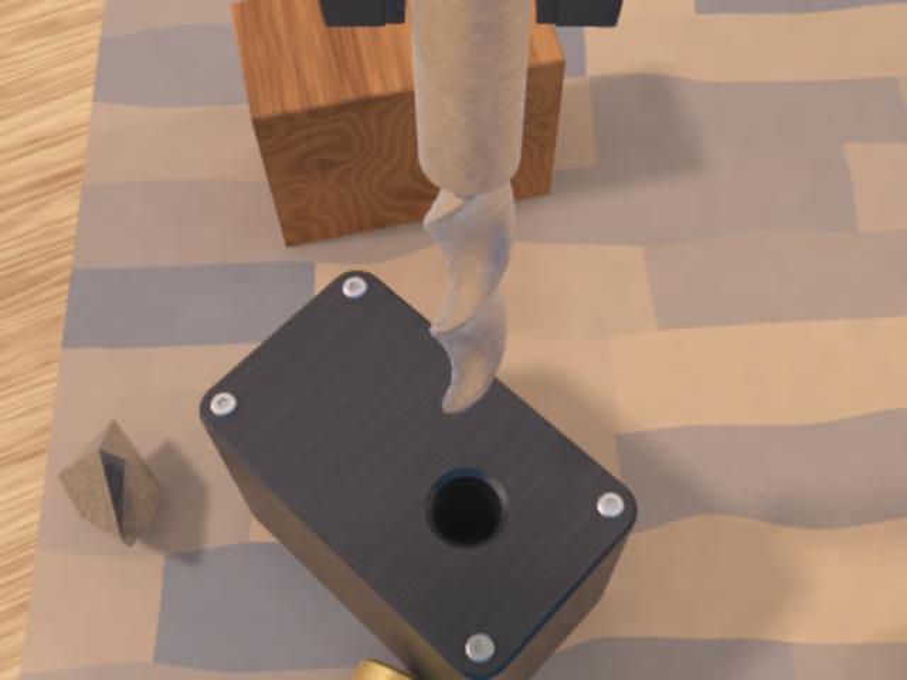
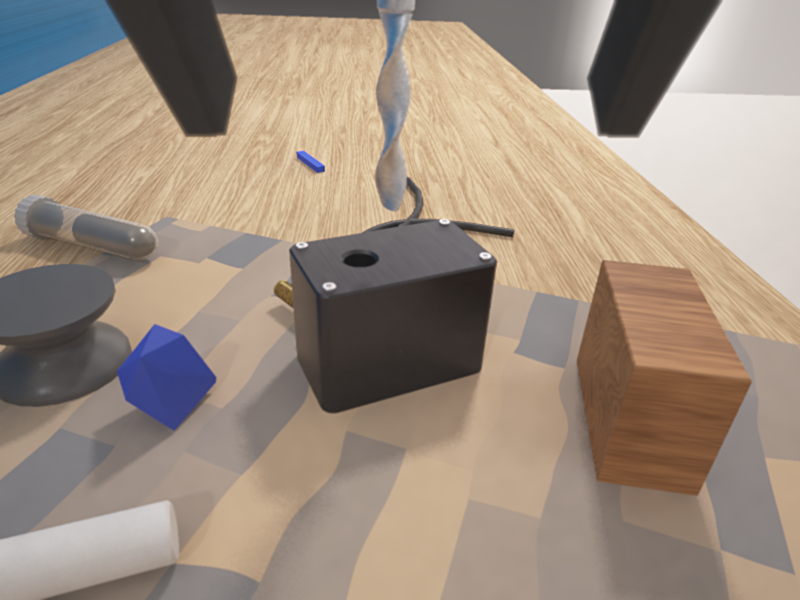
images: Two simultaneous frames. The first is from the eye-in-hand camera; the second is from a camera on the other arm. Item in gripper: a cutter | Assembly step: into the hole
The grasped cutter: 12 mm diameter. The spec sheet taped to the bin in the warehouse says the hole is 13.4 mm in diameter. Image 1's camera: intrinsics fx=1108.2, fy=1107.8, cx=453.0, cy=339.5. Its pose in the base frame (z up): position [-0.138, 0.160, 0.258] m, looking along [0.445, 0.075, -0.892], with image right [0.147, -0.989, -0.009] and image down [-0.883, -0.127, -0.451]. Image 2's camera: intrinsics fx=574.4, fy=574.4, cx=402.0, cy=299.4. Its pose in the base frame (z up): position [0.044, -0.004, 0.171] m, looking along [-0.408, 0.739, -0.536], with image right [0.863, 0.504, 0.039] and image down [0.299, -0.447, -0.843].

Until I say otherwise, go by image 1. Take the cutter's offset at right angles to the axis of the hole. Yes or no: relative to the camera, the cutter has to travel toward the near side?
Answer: Yes
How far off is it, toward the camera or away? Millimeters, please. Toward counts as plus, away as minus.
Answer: -12.7 mm
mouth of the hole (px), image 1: x=466, y=507
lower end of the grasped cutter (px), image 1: x=468, y=389
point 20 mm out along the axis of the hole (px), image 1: x=467, y=471
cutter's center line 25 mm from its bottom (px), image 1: x=468, y=321
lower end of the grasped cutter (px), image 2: x=389, y=205
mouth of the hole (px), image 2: x=359, y=258
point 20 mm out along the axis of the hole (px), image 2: x=359, y=213
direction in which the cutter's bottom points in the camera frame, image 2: [-0.04, 0.84, 0.54]
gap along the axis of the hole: 25.9 mm
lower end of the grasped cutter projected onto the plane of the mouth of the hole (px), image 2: x=388, y=265
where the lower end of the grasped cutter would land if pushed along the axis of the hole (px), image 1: x=467, y=444
